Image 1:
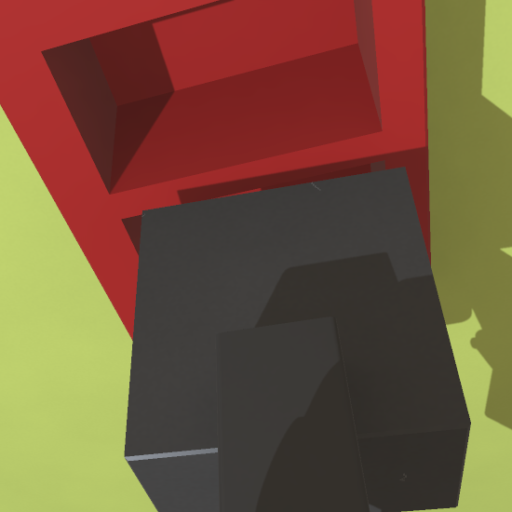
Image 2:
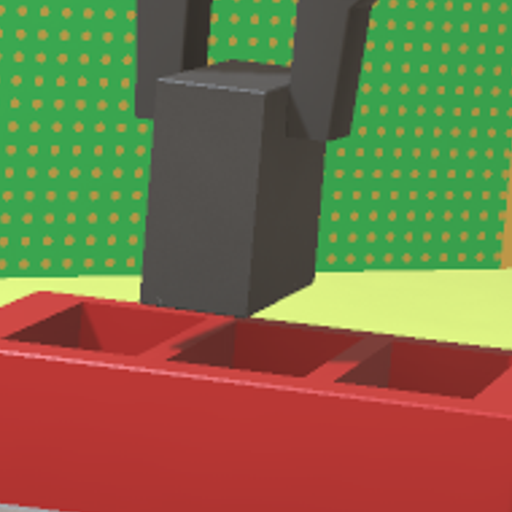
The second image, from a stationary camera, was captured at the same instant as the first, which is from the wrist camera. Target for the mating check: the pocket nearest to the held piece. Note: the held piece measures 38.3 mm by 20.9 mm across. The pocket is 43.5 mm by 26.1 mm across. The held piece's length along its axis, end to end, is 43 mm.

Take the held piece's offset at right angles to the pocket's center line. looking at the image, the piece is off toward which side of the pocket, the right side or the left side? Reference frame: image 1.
the right side
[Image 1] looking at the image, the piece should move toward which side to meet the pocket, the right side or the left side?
the left side
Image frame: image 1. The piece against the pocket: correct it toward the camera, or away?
away
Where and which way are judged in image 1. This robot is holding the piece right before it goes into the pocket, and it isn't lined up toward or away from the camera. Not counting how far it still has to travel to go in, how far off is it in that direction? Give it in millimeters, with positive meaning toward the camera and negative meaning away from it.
+10 mm
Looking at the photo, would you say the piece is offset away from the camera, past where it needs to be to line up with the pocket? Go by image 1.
No
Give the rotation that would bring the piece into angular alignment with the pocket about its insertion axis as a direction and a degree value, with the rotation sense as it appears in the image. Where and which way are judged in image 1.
anticlockwise 3 deg
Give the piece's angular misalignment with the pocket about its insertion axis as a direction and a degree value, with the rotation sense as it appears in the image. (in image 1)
clockwise 3 deg
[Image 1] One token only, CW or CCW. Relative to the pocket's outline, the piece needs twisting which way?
CCW
